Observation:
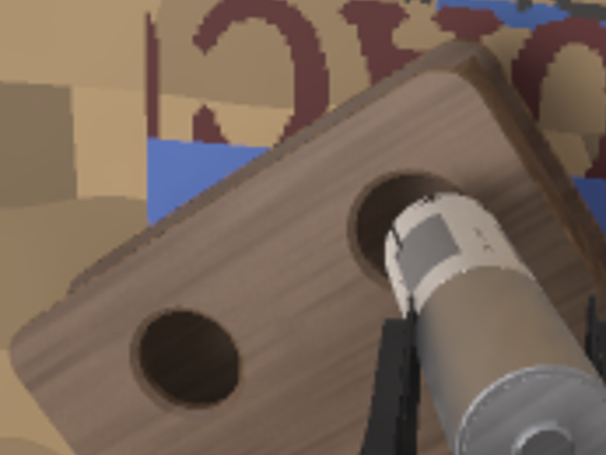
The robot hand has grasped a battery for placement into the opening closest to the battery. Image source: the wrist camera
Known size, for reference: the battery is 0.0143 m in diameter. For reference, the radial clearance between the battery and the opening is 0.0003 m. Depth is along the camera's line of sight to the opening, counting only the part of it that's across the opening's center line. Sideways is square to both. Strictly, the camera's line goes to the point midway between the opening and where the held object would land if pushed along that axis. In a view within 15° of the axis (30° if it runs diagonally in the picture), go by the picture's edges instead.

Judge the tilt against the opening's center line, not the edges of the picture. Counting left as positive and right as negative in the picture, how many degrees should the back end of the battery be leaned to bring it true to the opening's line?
15°
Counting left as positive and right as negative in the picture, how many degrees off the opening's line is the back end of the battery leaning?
-15°
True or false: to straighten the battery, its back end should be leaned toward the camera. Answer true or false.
false
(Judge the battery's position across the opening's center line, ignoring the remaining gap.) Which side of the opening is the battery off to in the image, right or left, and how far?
Right, 4.3 mm
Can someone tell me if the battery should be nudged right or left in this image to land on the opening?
It should be nudged left.
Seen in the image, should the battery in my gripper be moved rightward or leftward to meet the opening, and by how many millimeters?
Leftward, 4.3 mm
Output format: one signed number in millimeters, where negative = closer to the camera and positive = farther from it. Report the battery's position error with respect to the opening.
-2.1
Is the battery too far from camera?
No
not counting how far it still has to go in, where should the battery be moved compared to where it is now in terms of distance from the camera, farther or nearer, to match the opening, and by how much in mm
farther, 2.1 mm
